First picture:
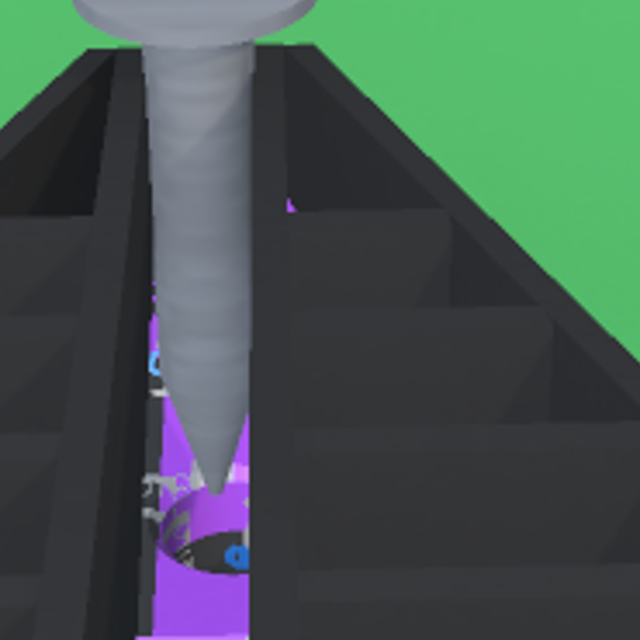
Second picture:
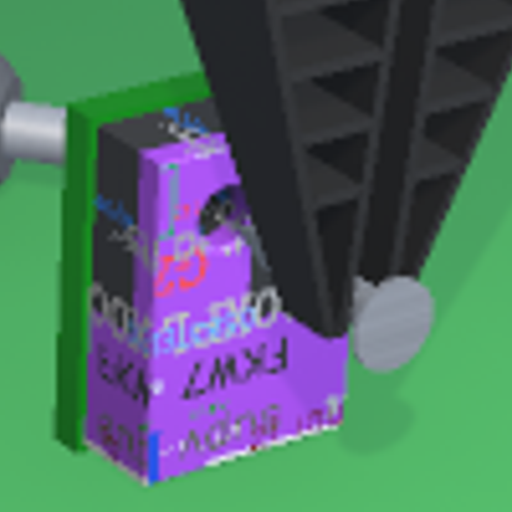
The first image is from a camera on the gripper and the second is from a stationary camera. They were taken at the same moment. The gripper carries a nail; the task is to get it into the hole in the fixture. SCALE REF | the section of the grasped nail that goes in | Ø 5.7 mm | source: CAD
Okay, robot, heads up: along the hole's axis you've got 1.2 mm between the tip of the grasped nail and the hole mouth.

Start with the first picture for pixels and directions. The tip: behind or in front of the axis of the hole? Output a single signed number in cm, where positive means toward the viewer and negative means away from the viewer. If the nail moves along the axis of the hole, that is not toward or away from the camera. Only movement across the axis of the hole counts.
-0.1
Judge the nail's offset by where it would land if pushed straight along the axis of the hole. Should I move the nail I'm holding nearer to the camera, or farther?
I should move it nearer.
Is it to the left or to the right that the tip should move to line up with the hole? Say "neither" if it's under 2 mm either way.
neither
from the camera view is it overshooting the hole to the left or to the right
to the left
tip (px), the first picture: [215, 490]
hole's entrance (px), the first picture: [234, 518]
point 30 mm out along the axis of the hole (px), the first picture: [218, 46]
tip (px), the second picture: [238, 227]
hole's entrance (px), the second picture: [227, 219]
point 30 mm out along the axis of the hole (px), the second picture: [370, 309]
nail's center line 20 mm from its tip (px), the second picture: [333, 287]
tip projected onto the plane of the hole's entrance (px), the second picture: [233, 223]
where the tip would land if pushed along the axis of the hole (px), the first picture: [216, 508]
